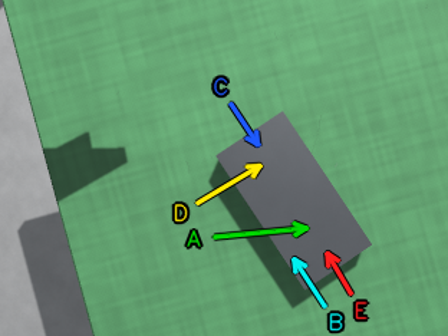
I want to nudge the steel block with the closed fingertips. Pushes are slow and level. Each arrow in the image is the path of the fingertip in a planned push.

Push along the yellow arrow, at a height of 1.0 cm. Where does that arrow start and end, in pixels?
From (197, 202) to (260, 165)

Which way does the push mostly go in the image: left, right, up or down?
right

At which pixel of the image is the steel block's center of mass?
(293, 197)

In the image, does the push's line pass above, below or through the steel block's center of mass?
Above it

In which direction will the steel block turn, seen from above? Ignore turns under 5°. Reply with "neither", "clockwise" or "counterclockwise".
clockwise
